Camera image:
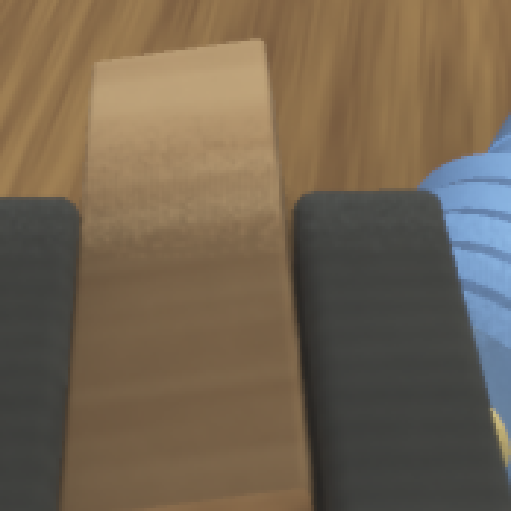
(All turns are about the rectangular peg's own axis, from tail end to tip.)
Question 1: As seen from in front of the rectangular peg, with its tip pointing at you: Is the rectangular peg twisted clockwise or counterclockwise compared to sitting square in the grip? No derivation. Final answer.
Clockwise

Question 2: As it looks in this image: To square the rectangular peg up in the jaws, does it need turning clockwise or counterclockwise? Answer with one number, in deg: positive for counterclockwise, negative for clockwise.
-7.9

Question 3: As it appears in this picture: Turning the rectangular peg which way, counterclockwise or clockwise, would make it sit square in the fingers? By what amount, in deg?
7.9 deg clockwise
